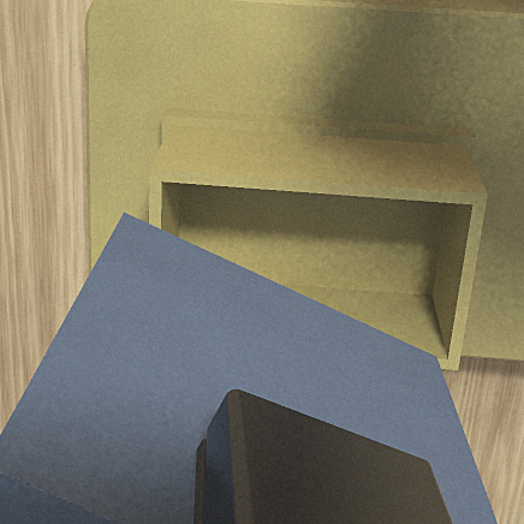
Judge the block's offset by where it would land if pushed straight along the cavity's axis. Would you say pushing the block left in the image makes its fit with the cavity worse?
Yes
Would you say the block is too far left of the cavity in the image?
Yes
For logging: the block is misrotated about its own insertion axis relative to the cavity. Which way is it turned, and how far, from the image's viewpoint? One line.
clockwise 22.2 degrees
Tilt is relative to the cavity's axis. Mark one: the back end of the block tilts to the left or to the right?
right
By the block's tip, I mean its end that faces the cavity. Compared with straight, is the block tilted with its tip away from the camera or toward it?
It's tilted with its tip away from the camera.
